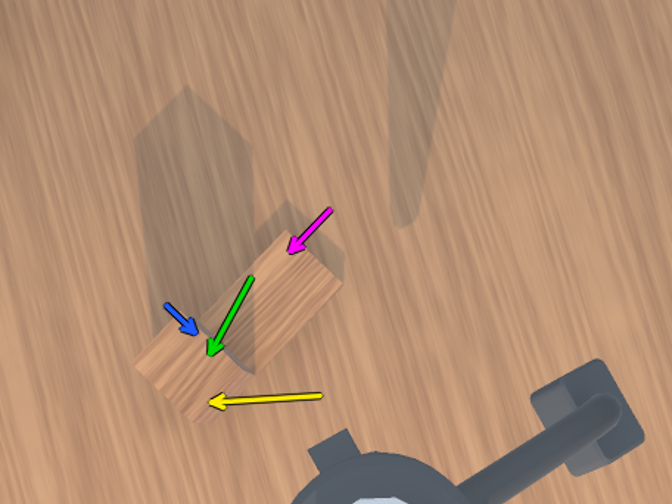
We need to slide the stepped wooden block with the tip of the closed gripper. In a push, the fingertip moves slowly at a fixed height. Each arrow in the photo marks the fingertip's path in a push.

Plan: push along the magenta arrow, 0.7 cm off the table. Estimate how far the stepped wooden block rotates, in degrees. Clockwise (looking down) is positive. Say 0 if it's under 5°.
0
